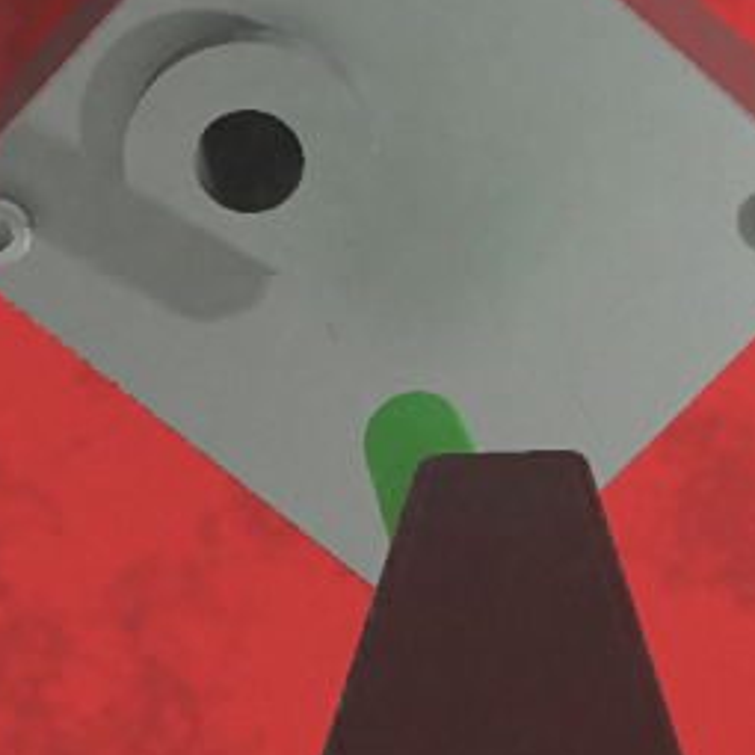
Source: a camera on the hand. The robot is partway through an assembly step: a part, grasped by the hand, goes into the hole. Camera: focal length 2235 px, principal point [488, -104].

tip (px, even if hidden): [414, 439]
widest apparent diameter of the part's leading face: 88 px
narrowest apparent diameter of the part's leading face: 83 px
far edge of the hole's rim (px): [243, 213]
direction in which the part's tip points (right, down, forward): [-0.15, -0.08, 0.99]
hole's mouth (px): [249, 161]
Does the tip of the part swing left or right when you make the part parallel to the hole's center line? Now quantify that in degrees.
6.2 deg right
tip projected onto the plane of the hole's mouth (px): [416, 375]
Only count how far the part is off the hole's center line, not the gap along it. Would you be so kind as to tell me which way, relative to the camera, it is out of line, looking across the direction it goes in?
Away from the camera
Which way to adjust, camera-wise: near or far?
Near.
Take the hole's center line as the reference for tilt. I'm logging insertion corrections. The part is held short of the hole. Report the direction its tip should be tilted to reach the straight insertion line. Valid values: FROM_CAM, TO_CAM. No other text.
TO_CAM
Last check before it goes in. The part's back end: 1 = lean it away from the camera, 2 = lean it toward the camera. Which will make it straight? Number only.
1
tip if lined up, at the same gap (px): [237, 214]
